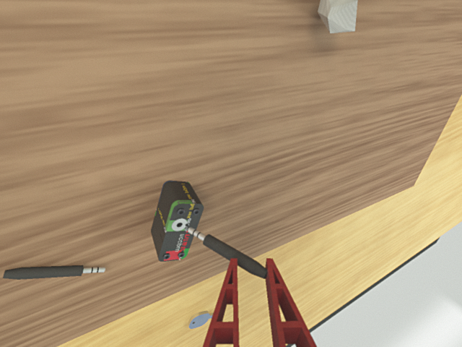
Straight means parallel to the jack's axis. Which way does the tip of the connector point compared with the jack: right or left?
Left

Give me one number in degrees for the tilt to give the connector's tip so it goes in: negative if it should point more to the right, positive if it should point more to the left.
-27°

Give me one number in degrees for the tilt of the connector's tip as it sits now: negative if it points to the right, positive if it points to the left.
+27°

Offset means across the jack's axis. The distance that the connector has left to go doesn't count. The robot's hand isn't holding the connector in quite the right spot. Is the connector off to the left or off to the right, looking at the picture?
It's off to the right.

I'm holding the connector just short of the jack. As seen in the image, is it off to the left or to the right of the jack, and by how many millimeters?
To the right, 4.3 mm

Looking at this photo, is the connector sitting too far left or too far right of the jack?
It's sitting too far right.
